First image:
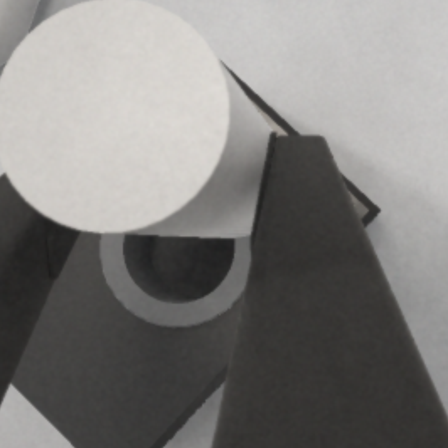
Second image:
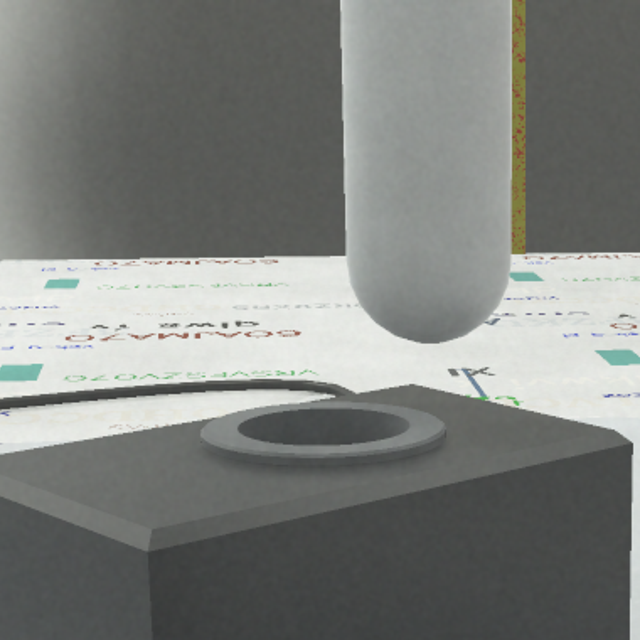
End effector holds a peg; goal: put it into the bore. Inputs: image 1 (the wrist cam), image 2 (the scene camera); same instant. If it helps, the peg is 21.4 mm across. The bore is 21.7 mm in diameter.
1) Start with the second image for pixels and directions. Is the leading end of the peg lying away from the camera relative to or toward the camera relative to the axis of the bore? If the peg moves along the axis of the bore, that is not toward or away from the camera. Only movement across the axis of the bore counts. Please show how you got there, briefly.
Leading end at (430, 340), bore at (324, 426)
Gap along the axis ≈ 9.0 mm
Pushed straight in, it lands at (431, 407)
Its miss has a component of 17.0 px away from the camera
Scale that way ≈ 1.65 px/mm
Offset = 17.0 / 1.65 = 10.3 mm
Answer: away
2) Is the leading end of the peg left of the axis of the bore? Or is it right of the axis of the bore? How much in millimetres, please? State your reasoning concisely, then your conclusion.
Leading end at (430, 340), bore at (324, 426)
Gap along the axis ≈ 9.0 mm
Pushed straight in, it lands at (431, 407)
Its miss has a component of 106.8 px right
Scale that way ≈ 7.75 px/mm
Offset = 106.8 / 7.75 = 13.8 mm
Answer: 13.8 mm right
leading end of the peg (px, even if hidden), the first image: (238, 180)
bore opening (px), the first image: (179, 246)
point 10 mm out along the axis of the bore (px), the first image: (170, 246)
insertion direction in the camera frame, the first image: [0.00, 0.16, 0.99]
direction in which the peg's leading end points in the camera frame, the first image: [0.00, 0.16, 0.99]
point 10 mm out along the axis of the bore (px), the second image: (322, 348)
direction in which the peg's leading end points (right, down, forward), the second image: [-0.02, 0.96, 0.26]
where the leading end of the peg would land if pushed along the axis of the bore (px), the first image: (243, 183)
